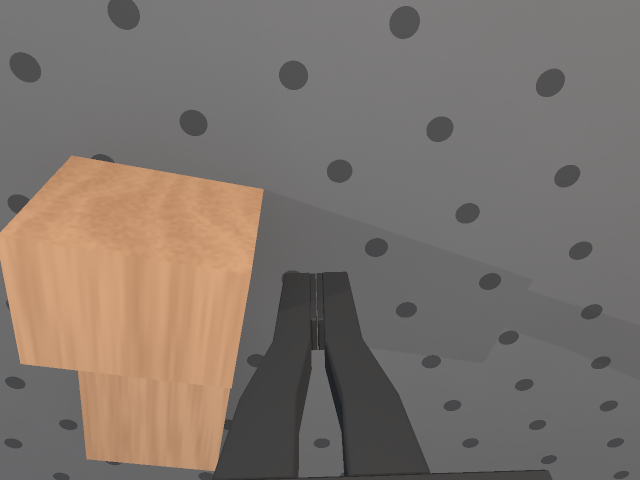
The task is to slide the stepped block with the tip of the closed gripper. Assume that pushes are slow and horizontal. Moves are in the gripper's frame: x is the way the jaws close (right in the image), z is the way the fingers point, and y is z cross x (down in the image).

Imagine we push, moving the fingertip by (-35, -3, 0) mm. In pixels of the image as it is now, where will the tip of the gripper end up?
(200, 283)

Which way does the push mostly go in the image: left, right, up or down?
left

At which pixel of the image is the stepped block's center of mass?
(153, 319)

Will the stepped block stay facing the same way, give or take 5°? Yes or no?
No
